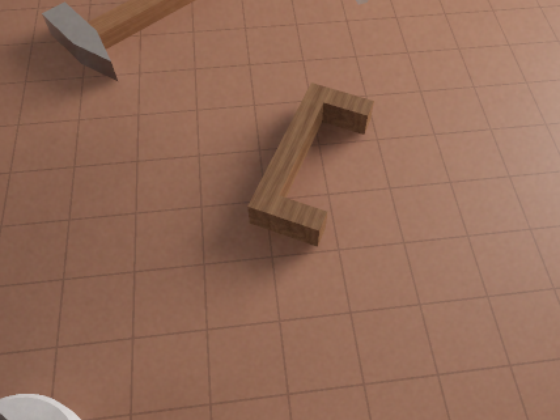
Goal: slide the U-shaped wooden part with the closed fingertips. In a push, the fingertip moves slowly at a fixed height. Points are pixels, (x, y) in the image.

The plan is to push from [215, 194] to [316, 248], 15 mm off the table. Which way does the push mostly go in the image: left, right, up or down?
right

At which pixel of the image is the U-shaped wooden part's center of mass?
[303, 156]

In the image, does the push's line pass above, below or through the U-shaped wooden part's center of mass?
Below it

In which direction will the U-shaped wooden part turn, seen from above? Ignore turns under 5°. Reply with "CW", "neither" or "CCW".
CCW
